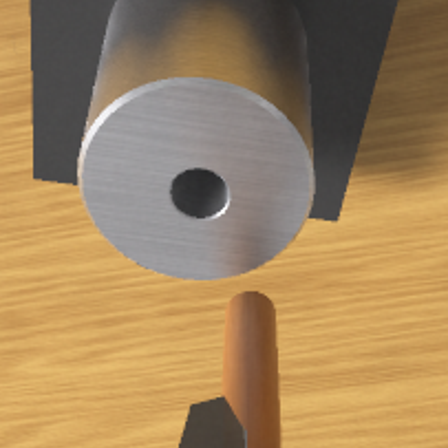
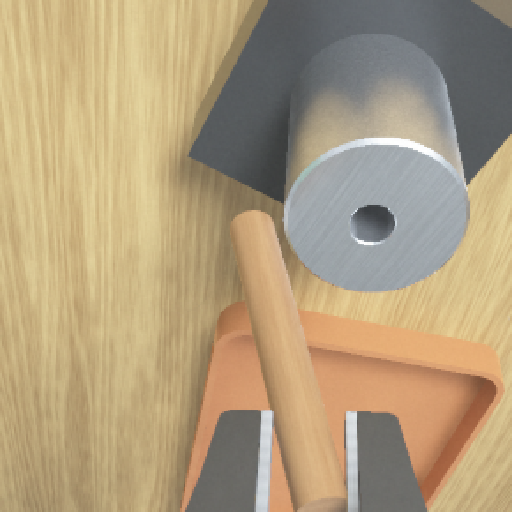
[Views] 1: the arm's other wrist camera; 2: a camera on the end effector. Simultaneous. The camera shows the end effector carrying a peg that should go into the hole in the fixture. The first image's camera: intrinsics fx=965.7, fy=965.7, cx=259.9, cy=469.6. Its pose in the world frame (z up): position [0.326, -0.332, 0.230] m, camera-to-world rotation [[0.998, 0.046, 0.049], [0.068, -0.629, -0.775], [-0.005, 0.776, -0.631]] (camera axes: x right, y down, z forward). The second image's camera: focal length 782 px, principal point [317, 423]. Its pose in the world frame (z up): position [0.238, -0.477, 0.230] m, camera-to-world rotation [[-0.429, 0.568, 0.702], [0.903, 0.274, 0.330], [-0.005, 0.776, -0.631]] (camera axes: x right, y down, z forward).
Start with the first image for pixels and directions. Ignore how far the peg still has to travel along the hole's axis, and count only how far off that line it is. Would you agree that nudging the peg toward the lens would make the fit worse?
No
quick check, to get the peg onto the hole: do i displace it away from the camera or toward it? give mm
toward the camera, 22.5 mm
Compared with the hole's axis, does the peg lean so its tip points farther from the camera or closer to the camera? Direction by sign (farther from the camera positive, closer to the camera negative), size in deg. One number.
14
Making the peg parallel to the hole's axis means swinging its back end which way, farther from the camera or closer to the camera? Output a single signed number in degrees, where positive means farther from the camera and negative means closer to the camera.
14
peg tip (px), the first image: [250, 314]
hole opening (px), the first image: [199, 195]
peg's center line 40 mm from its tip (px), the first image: [250, 444]
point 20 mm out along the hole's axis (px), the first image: [193, 276]
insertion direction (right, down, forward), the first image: [0.00, -0.78, 0.63]
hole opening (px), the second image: [372, 225]
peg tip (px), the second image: [251, 228]
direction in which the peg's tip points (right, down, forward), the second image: [-0.22, -0.82, 0.53]
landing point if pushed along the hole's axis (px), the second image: [252, 220]
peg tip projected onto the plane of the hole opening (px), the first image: [250, 305]
